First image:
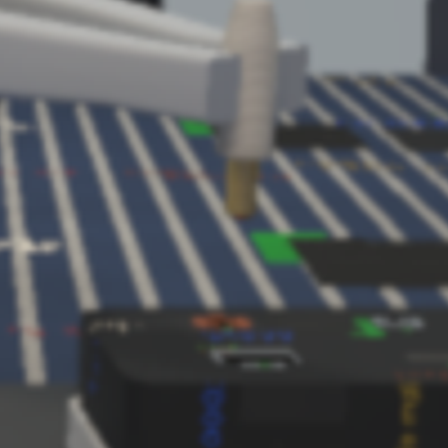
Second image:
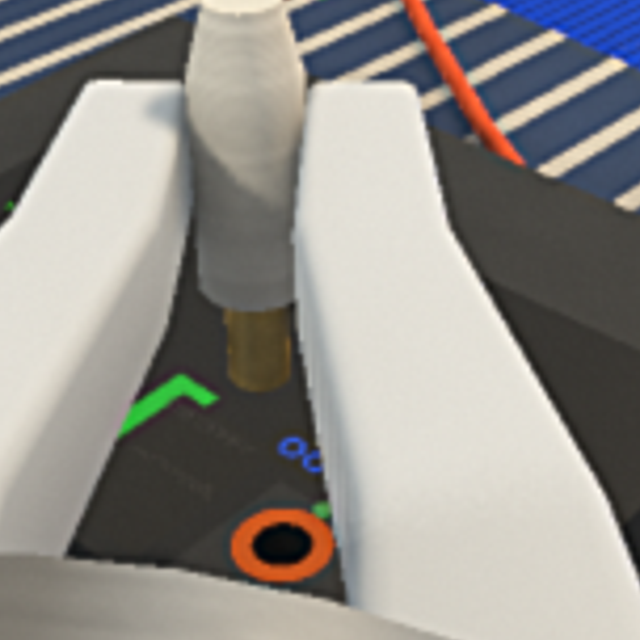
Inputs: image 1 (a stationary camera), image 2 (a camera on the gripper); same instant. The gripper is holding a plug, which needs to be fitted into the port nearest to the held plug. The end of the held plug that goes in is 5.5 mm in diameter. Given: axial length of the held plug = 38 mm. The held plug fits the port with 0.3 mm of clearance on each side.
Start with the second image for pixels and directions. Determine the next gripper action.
Swing the plug's upper end 3° toward the viewer, pivoting on its tip. Shift the plug 0.7 mm to the right and 2.7 mm toward the viewer. Then slide it straight in.

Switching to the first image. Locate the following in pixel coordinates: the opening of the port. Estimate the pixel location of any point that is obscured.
[221, 322]

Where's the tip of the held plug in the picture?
[240, 216]

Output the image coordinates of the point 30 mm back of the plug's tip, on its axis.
[250, 45]

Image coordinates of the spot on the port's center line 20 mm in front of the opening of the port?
[224, 209]

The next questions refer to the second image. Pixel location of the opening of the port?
[282, 544]

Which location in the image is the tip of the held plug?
[260, 379]

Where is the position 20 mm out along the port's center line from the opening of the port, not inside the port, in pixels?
[269, 390]

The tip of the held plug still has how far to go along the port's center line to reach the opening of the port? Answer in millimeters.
19.0 mm

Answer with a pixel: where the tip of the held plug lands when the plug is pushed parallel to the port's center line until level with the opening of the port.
[273, 525]

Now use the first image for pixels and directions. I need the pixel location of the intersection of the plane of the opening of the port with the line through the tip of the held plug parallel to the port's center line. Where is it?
[237, 324]

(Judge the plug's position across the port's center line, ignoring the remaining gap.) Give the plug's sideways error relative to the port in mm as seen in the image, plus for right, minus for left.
+2.7 mm

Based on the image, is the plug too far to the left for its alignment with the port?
No

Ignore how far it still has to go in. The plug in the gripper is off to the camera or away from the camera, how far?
To the camera, 0.8 mm.

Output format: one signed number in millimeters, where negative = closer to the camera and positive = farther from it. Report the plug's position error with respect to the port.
-0.8

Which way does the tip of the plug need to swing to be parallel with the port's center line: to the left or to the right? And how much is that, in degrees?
right, 2°
